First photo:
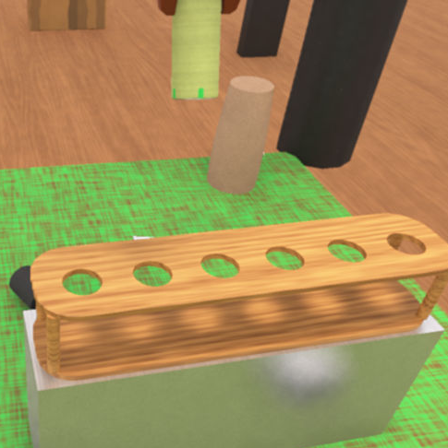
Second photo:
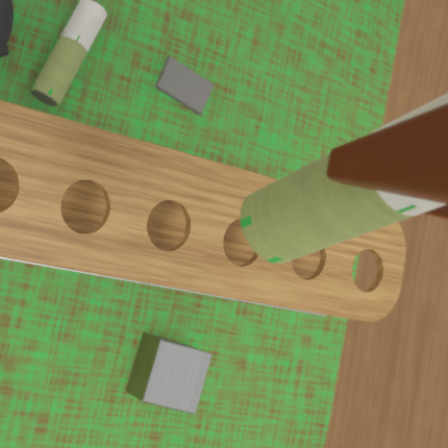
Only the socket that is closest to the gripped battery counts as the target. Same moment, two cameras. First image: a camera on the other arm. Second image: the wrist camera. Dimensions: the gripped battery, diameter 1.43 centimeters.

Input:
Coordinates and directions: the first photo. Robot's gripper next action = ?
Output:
Tilt the gripped battery's tail end 8° right and 19° to the near side, pivoting on its leading end. Move the gripped battery 5.4 mm left and 1.5 mm to the near side. Then push it straight in.

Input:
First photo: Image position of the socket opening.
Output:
x=152, y=273

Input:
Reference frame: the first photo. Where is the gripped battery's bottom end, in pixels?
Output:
x=194, y=98

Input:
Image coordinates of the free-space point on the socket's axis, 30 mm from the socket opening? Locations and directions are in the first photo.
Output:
x=161, y=209

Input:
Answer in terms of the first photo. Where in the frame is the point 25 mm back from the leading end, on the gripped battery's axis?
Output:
x=196, y=12

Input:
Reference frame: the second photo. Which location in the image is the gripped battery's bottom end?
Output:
x=268, y=227

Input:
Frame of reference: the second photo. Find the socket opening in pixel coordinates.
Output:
x=86, y=206

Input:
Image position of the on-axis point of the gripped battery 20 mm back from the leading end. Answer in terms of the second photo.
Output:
x=352, y=191

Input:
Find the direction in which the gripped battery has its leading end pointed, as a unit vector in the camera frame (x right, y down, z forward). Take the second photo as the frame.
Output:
[-0.49, 0.36, 0.80]

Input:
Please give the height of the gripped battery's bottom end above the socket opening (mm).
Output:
71.7 mm

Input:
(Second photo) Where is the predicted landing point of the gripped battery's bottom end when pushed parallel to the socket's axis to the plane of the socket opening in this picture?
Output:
x=102, y=213

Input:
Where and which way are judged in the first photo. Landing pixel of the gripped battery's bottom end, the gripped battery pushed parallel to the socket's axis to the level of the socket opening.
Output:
x=166, y=273

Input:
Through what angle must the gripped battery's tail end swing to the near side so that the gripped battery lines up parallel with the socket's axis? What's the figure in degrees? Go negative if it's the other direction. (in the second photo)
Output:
+3

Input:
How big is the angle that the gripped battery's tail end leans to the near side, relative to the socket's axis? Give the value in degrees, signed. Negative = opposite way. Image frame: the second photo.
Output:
-3

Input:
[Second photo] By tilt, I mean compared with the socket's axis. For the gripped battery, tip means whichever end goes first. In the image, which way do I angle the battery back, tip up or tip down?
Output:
Tip up

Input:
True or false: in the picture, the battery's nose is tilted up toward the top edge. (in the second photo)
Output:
False
